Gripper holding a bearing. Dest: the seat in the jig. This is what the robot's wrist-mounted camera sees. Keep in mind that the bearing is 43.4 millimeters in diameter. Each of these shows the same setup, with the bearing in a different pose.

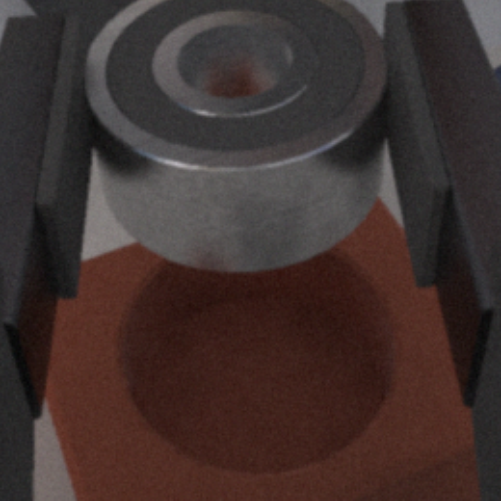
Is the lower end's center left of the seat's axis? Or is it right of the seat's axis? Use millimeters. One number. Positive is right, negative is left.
-1.2

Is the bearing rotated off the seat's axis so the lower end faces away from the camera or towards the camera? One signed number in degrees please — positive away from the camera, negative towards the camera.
-1

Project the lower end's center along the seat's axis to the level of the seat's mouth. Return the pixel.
(246, 273)

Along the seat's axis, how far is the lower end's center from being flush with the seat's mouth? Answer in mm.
28.3 mm

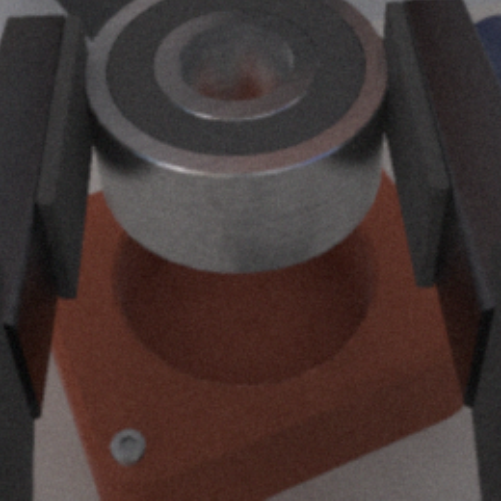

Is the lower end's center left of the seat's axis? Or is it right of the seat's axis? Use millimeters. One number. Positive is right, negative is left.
0.0

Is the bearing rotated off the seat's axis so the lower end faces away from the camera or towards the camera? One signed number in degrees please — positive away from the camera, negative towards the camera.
0

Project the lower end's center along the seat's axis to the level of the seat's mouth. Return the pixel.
(244, 265)

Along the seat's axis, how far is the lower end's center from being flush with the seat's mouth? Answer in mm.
27.0 mm
